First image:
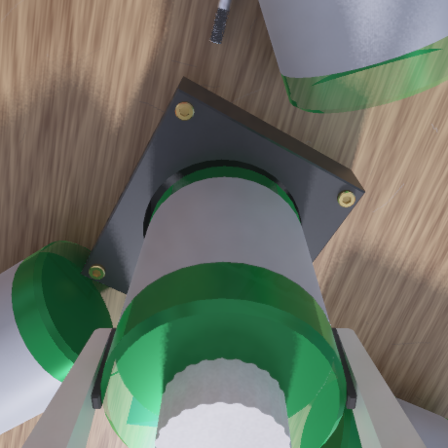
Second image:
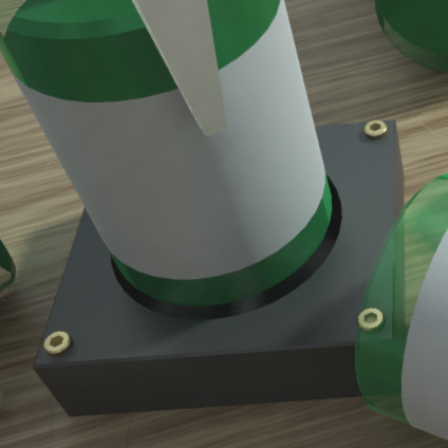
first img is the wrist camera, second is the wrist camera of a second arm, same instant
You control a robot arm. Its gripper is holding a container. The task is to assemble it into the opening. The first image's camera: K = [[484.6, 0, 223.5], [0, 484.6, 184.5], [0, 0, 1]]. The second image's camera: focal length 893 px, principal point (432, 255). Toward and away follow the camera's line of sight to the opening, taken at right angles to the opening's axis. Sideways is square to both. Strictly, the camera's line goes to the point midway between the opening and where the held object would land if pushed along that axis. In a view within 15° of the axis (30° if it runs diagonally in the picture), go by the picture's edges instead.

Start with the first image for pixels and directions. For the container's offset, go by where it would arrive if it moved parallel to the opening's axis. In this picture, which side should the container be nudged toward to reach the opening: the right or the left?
It should be nudged toward the left.
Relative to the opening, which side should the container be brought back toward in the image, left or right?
Left
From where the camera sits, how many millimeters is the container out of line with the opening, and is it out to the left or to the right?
1.1 mm, to the right
